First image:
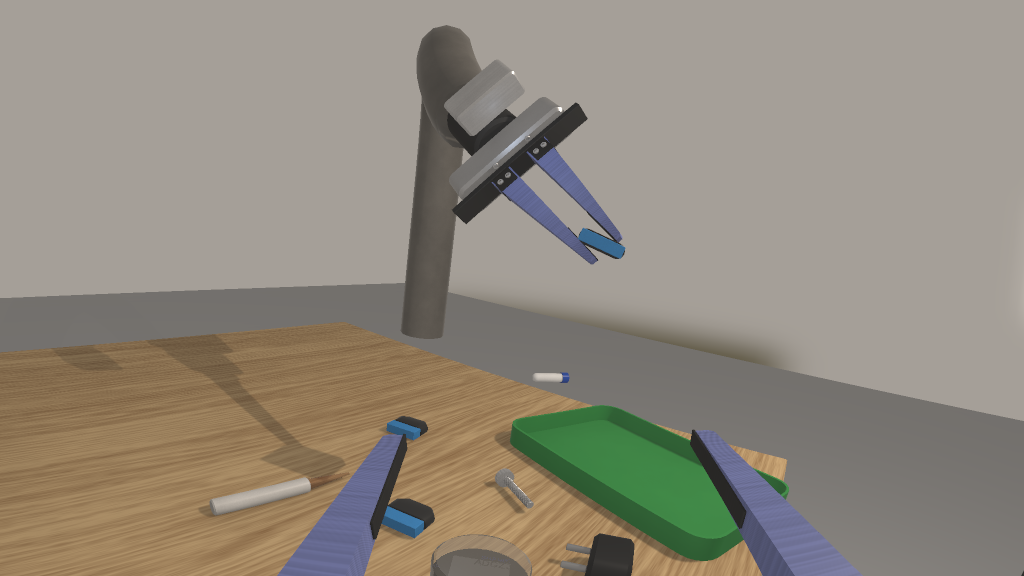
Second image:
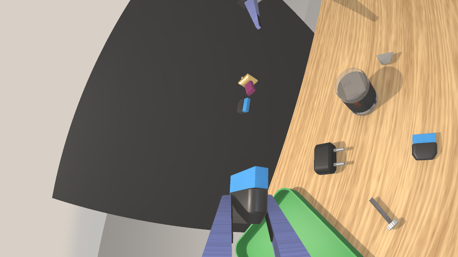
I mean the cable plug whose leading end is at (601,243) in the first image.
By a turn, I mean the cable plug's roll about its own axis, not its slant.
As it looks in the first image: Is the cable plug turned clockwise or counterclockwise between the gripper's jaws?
counterclockwise
